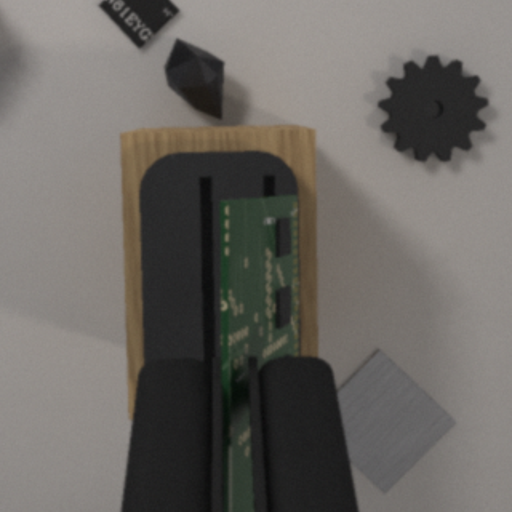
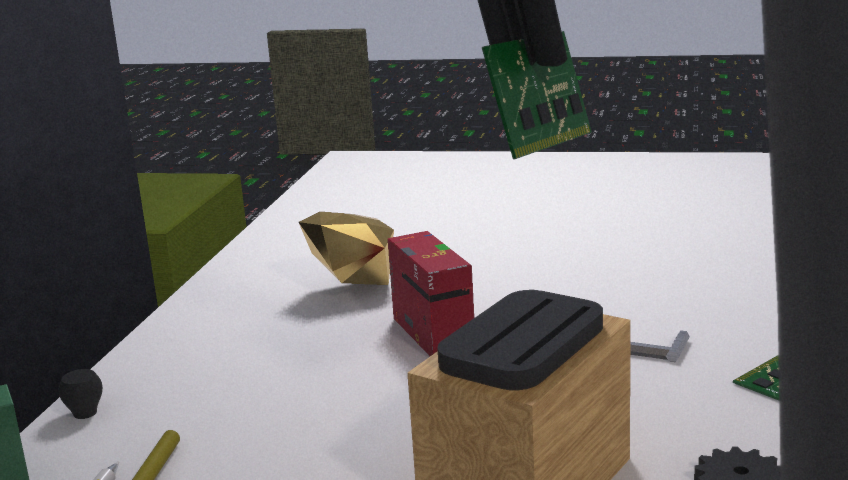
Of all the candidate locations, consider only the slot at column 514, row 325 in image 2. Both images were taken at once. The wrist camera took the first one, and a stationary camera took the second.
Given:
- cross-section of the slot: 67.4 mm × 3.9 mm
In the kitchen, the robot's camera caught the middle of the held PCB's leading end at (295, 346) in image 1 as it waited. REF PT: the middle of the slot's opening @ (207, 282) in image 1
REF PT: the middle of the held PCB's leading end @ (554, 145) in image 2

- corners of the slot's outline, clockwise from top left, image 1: (199, 176), (211, 176), (216, 387), (204, 387)
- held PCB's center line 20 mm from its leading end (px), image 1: (269, 365)
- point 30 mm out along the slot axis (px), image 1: (205, 304)
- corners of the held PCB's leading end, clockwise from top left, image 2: (514, 159), (587, 133), (590, 132), (517, 158)
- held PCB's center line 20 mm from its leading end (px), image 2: (541, 99)
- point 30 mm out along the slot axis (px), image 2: (512, 264)
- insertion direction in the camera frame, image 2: [0.06, 0.94, 0.34]
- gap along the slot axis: 86.5 mm
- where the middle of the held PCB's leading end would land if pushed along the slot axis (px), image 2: (558, 331)
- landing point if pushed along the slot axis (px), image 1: (273, 271)

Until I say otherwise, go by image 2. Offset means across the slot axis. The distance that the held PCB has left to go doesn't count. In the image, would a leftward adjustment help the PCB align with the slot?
Yes

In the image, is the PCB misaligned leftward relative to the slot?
No

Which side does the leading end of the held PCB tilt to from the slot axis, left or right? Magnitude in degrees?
14° right

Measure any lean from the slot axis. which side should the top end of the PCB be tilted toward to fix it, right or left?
right

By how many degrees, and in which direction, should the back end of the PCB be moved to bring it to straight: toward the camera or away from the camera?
14°, toward the camera

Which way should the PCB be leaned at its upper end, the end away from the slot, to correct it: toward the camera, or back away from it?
Toward the camera

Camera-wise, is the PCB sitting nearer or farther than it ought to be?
nearer

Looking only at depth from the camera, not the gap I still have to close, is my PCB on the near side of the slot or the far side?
It's on the near side.

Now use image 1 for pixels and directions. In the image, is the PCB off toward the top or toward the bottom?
Top

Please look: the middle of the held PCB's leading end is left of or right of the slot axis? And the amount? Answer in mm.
20.5 mm right

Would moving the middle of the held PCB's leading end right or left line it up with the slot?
left

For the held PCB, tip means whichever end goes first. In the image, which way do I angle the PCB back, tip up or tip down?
Tip up
